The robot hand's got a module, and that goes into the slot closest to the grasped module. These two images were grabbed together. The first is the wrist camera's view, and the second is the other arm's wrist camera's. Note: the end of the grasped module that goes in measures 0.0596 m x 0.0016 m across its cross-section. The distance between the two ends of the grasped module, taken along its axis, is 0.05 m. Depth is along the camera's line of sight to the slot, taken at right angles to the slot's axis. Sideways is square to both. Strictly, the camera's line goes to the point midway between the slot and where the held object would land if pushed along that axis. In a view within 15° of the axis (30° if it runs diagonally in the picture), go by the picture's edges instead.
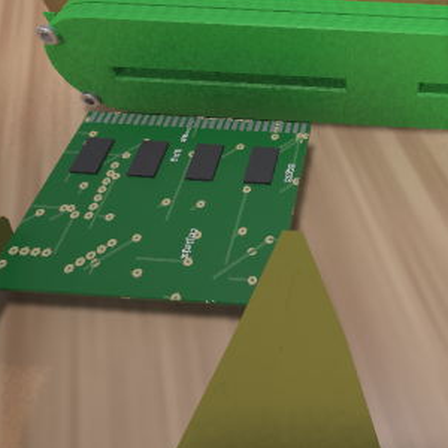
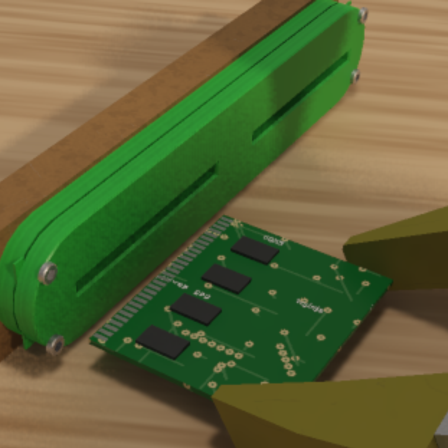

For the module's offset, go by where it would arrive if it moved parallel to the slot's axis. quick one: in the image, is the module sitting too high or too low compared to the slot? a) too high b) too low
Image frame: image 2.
b

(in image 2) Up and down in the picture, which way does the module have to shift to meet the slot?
Up
